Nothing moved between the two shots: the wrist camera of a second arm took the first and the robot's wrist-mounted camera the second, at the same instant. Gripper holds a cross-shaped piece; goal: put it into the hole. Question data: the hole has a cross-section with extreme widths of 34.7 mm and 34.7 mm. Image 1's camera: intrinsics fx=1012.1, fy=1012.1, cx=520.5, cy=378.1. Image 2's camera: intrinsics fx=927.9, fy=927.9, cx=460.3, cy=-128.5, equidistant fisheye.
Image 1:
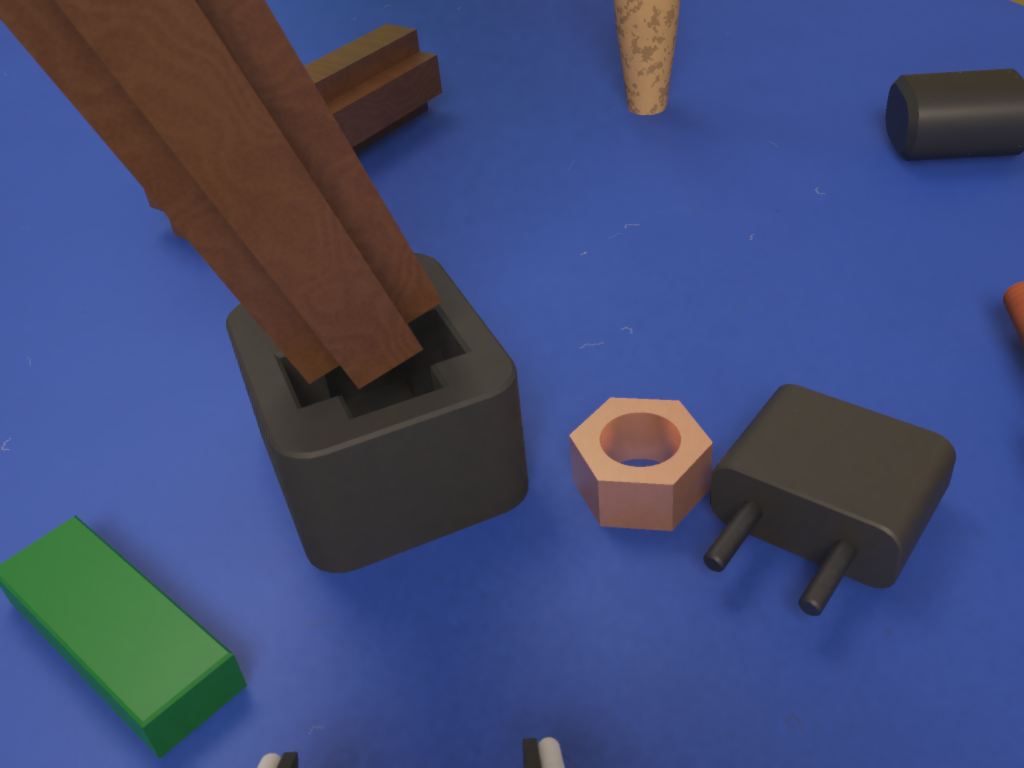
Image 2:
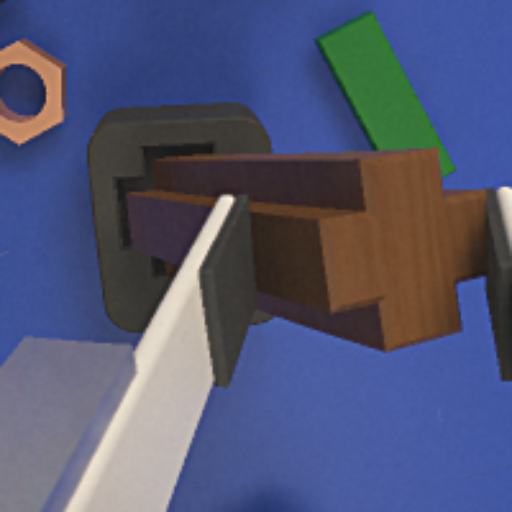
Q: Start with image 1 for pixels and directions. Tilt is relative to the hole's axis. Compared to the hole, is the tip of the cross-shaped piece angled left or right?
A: Right.
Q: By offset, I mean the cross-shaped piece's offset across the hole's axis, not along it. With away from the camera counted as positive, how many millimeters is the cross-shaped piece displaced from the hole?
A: -0.9 mm
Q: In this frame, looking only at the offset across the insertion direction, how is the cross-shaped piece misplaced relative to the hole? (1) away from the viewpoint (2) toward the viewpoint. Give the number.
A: 2
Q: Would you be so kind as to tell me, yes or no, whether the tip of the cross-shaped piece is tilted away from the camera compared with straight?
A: Yes
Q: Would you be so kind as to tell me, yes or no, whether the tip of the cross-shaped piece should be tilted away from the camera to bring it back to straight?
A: No
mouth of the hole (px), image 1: (371,352)
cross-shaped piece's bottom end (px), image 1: (366,323)
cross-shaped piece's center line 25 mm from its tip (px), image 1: (308,242)
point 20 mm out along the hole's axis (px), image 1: (353,270)
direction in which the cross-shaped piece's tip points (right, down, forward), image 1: [0.30, 0.55, 0.78]
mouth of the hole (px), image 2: (183,210)
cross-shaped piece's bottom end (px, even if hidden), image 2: (183,214)
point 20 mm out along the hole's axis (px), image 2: (184,229)
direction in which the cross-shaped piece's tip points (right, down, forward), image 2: [-0.57, 0.27, 0.77]
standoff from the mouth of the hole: 7.8 mm
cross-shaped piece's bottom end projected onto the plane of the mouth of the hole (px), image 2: (183,207)
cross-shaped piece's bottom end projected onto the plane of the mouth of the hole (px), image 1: (372,354)
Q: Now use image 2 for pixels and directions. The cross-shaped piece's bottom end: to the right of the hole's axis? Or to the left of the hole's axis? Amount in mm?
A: 0.0 mm
